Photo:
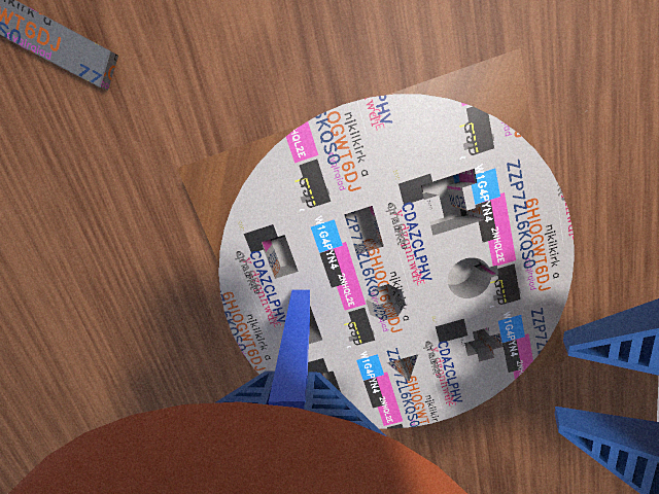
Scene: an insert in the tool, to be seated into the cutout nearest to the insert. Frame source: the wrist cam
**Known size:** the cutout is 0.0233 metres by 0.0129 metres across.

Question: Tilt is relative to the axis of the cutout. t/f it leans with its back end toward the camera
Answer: true
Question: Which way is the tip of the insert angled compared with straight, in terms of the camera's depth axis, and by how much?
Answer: Away from the camera, 1.9°
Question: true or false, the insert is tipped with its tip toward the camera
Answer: false
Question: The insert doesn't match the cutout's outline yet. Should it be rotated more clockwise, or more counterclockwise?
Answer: It should be rotated more counterclockwise.
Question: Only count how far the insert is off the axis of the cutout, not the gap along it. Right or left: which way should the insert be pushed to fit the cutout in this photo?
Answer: It should be pushed to the right.
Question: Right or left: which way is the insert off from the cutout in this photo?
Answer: It's off to the left.
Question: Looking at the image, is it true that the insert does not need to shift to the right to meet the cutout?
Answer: No
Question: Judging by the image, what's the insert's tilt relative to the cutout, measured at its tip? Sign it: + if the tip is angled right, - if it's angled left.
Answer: -2.6°
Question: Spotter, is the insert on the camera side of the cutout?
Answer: Yes
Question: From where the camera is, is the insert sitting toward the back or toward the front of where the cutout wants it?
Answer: front
